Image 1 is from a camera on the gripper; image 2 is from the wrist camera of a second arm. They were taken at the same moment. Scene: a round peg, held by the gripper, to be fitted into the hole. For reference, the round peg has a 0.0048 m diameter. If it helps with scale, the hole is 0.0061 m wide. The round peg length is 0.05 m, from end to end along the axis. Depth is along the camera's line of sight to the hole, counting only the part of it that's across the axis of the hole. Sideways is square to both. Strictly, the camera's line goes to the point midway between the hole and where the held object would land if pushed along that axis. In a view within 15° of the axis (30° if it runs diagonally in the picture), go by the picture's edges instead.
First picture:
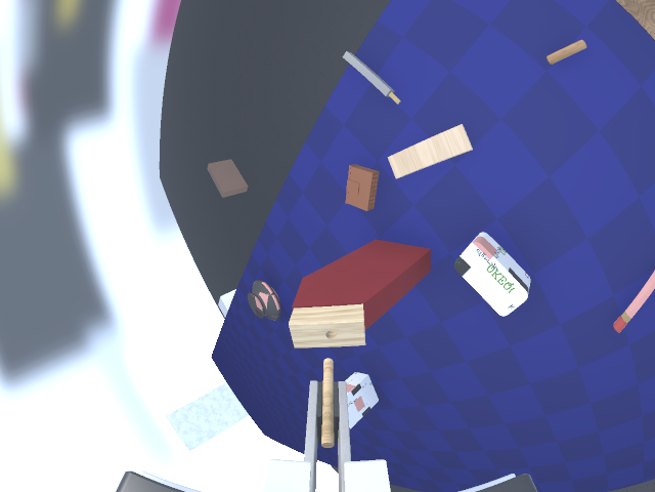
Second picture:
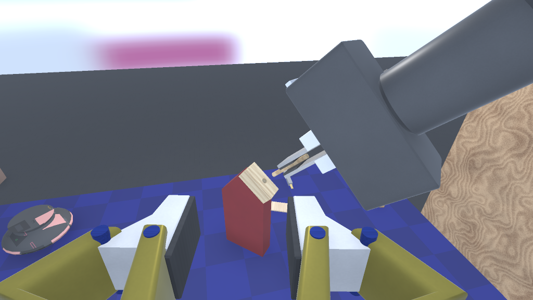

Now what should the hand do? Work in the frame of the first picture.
Swing the round peg's back end 4.2 degrees left and 2.2 degrees farther from the camera, pivoting on its tip. Move the round peg 2.2 mm closer to the camera. Then slide it straight in.
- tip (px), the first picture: (328, 361)
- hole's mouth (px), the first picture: (331, 335)
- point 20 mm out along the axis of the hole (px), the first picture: (328, 359)
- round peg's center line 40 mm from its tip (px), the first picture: (327, 425)
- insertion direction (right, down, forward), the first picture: [0.08, -0.35, 0.93]
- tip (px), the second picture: (273, 174)
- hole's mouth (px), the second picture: (264, 180)
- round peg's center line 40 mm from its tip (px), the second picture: (300, 159)
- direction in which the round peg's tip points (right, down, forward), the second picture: [-0.63, 0.43, 0.64]
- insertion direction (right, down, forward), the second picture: [-0.57, 0.48, 0.67]
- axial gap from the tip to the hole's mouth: 19.3 mm
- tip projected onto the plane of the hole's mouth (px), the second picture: (263, 181)
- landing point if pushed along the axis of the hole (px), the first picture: (331, 338)
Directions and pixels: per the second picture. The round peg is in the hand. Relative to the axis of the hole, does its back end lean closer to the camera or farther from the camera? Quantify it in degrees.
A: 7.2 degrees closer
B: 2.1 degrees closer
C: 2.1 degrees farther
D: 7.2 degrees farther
C
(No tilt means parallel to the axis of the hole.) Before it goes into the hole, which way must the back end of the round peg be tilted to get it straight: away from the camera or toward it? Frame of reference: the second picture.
The back end must be tilted 2.1° toward the camera.
